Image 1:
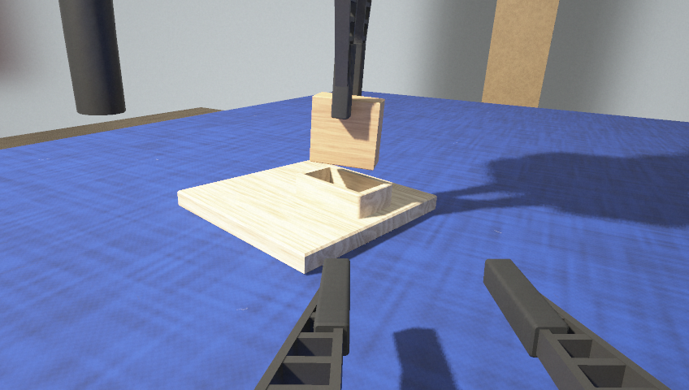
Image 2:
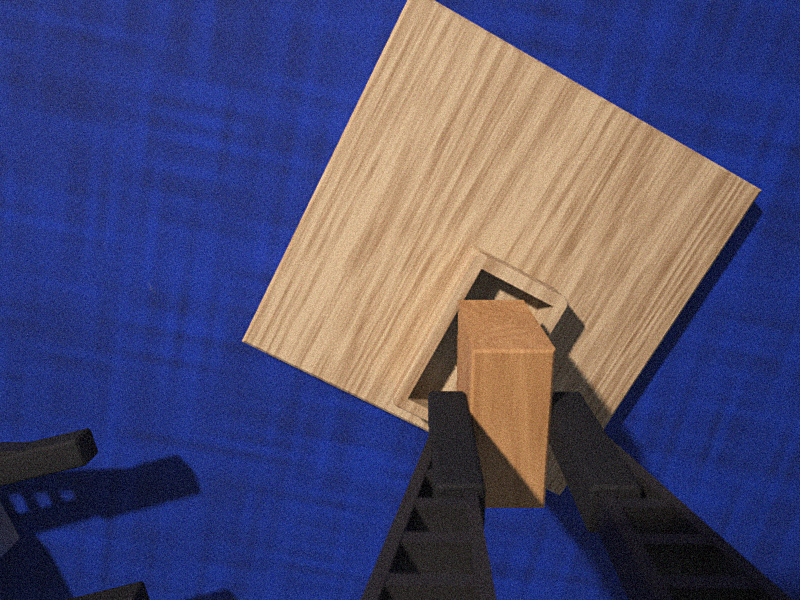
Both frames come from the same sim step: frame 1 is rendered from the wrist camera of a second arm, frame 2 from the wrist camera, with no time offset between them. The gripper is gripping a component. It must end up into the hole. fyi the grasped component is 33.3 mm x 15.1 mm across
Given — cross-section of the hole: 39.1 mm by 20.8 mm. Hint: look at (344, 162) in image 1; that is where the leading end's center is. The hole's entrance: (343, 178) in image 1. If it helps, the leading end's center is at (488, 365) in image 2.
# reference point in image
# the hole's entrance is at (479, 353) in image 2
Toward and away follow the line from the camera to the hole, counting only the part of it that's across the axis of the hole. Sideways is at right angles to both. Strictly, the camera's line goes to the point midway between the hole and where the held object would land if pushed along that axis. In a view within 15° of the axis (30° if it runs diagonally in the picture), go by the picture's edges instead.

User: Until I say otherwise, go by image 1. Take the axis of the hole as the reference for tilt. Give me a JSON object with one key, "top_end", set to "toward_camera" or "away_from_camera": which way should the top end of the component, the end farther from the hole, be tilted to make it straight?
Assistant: {"top_end": "away_from_camera"}

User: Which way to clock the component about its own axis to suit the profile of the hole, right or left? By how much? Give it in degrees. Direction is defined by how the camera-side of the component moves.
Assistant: Left, 28 degrees

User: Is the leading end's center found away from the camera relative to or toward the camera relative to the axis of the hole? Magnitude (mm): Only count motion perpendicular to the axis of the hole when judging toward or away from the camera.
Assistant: Away, 1 mm

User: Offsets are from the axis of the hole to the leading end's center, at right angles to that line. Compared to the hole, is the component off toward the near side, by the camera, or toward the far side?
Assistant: Toward the far side, 1 mm.

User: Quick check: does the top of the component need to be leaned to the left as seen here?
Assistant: Yes.

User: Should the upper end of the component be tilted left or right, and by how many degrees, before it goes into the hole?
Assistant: Left, 2 degrees
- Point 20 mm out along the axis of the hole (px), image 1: (345, 141)
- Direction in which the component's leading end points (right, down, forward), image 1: [-0.07, 0.93, 0.37]
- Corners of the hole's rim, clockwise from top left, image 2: (481, 268), (553, 306), (476, 432), (407, 398)
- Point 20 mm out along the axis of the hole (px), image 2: (490, 382)
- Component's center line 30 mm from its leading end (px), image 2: (507, 424)
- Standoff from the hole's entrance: 9 mm
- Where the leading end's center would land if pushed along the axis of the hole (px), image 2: (483, 353)
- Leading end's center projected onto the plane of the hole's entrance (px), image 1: (343, 178)

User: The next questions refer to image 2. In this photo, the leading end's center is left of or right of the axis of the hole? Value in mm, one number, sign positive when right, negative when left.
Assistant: 1

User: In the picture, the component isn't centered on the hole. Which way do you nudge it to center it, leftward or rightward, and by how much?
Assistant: Leftward, 1 mm
